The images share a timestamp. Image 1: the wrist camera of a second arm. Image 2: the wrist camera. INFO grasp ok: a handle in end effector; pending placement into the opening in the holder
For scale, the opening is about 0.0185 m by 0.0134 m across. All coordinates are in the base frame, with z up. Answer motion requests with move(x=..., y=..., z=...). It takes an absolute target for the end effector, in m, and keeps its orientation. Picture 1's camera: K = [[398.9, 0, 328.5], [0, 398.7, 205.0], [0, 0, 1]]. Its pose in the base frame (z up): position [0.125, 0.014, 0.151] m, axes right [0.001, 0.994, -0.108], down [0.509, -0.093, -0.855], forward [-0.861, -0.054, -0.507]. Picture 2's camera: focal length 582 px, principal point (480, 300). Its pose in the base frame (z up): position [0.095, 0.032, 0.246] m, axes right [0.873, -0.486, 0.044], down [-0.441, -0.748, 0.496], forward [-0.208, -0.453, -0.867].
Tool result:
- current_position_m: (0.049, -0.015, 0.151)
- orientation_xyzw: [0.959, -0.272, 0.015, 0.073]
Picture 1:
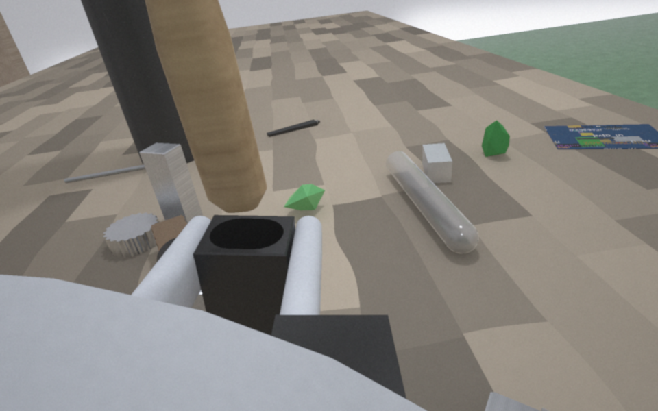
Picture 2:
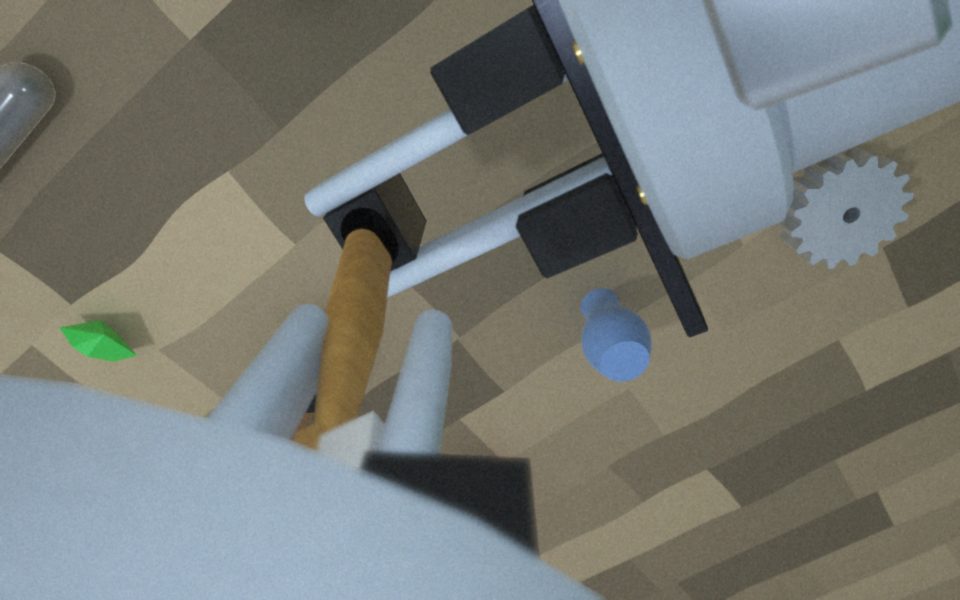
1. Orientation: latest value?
[0.959, -0.272, 0.015, 0.073]
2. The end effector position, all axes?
(0.049, -0.015, 0.151)
